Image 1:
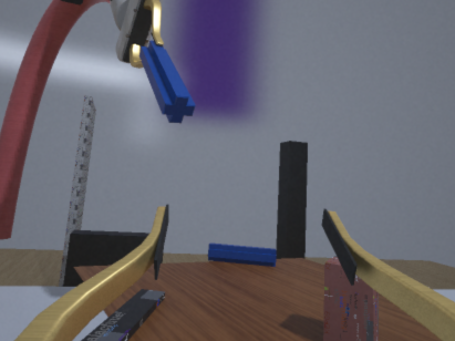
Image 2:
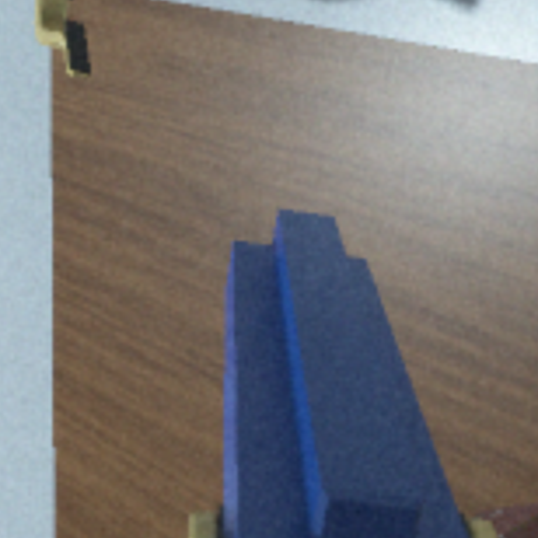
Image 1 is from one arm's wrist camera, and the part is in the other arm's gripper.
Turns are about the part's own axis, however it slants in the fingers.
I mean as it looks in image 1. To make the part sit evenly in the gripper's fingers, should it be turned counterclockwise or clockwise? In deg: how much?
7° clockwise
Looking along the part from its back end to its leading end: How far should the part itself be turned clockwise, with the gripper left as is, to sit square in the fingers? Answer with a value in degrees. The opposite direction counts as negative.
-7
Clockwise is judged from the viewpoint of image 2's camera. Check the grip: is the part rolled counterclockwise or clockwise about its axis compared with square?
clockwise
